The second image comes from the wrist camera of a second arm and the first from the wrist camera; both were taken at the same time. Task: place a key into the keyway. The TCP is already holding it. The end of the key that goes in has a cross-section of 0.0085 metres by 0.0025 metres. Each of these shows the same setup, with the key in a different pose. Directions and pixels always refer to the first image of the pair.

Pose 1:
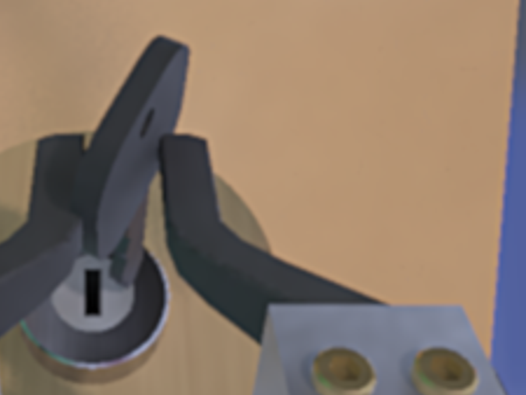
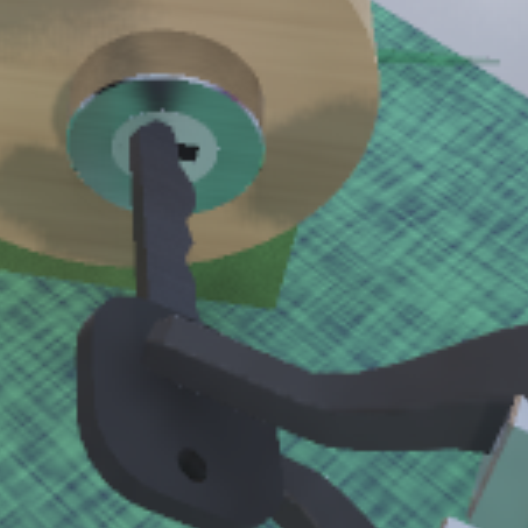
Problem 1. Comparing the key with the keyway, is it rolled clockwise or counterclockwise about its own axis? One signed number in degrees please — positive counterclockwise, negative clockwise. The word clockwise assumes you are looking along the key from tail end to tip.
-26.8

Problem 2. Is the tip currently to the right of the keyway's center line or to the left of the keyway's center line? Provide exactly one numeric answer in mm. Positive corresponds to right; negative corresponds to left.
6

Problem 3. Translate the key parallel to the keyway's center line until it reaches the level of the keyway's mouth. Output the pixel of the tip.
x=124, y=285

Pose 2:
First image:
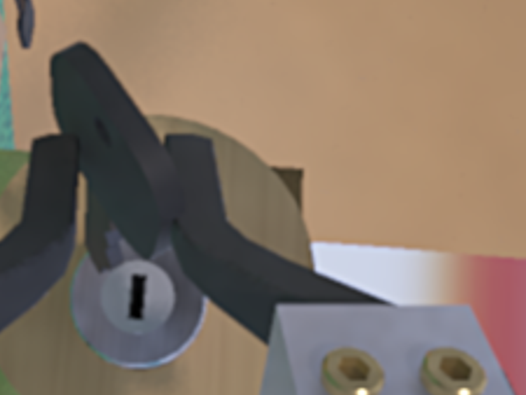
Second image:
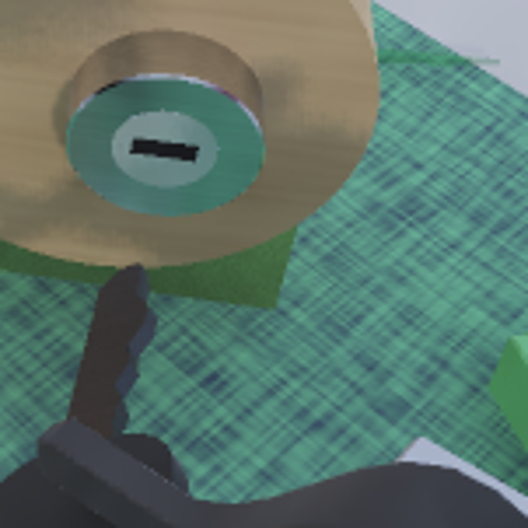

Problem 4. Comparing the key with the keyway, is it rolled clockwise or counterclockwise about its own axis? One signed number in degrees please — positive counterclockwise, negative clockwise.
37.1

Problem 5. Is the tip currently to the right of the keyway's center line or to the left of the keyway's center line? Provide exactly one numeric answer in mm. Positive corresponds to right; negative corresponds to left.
-6

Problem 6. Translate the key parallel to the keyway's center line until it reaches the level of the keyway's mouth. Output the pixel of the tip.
x=109, y=281

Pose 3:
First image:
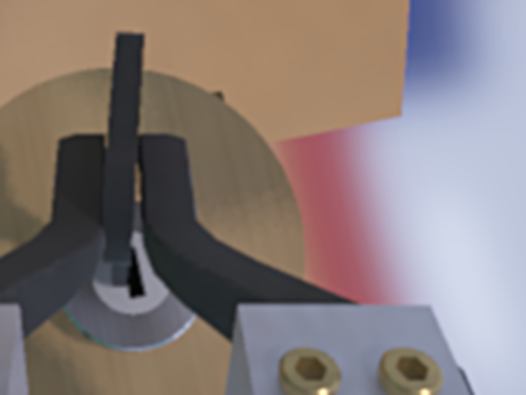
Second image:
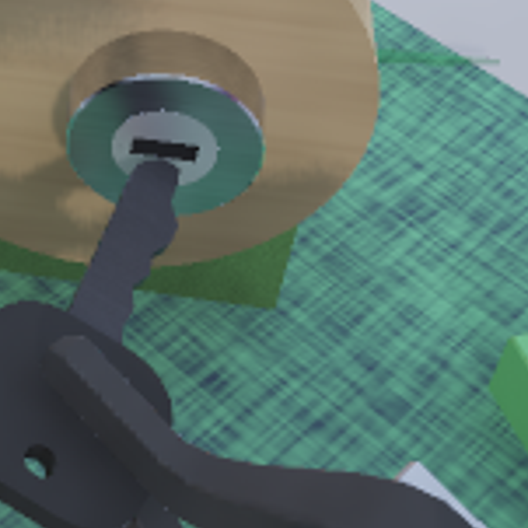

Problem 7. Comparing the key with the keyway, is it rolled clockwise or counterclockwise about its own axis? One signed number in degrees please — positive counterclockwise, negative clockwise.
-16.7

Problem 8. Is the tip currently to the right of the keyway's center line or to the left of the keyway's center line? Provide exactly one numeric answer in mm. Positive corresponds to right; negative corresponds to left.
-2

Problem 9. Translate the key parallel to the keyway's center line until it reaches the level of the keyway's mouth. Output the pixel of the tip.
x=119, y=281

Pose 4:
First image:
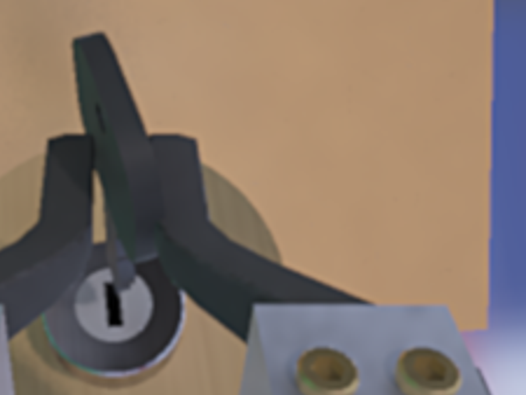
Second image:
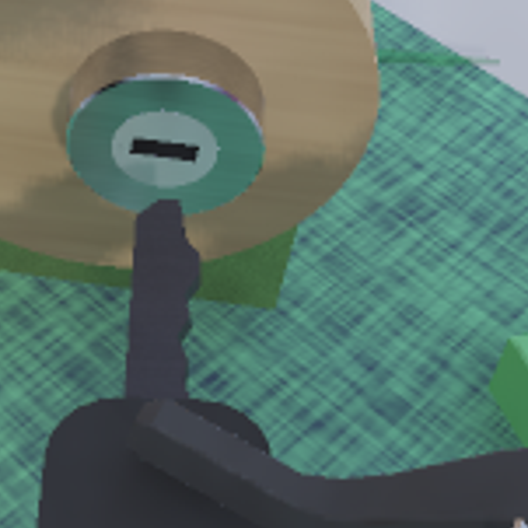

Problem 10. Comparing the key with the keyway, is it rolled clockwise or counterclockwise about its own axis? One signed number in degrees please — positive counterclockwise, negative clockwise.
12.2

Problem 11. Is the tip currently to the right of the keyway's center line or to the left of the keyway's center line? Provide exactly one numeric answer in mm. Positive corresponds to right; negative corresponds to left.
1

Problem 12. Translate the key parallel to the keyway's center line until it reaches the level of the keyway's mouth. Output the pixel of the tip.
x=121, y=307
